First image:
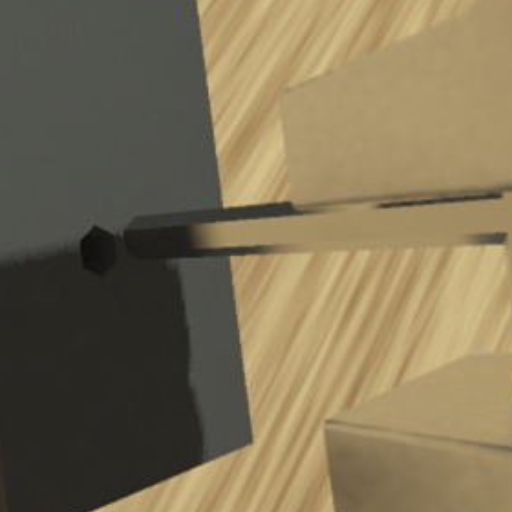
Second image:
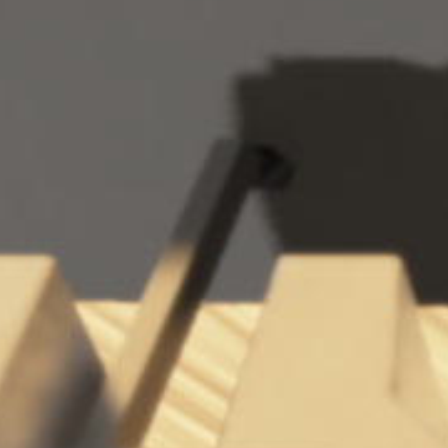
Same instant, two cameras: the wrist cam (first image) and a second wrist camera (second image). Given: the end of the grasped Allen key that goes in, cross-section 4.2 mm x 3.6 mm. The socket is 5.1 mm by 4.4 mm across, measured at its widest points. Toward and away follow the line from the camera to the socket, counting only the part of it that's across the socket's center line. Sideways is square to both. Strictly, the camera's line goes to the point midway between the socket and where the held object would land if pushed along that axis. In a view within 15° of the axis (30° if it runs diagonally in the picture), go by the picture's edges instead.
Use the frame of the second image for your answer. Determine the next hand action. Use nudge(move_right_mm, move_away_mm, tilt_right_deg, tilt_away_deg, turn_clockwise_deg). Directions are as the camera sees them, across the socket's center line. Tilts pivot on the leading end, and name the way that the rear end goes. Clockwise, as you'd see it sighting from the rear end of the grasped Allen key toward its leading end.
nudge(2.0, 2.2, 1, 2, 1)
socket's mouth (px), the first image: (98, 251)
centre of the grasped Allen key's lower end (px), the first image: (136, 238)
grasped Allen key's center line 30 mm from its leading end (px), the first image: (466, 214)
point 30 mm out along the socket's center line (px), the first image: (402, 235)
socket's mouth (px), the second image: (262, 168)
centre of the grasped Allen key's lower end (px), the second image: (236, 156)
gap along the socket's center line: 2 mm
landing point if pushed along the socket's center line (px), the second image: (243, 137)
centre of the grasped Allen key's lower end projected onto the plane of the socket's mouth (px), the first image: (120, 239)
